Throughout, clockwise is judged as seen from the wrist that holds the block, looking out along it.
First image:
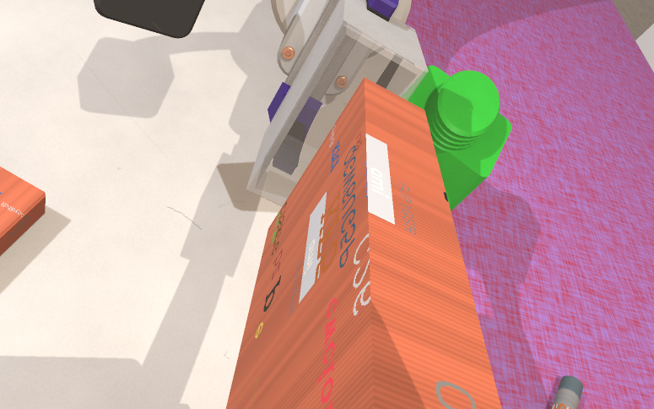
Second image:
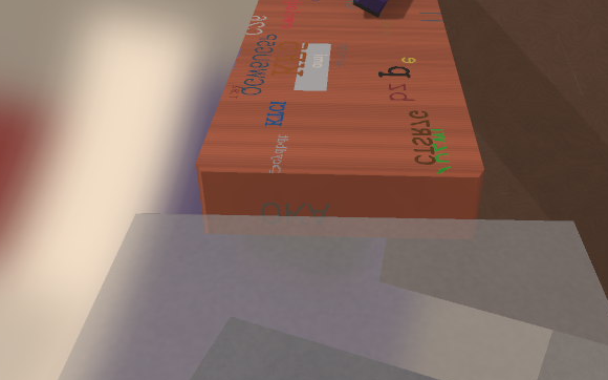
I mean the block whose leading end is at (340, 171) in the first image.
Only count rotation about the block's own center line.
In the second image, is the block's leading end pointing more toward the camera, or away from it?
Toward
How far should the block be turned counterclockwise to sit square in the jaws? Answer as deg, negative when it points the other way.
28
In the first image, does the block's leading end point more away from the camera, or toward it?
Away
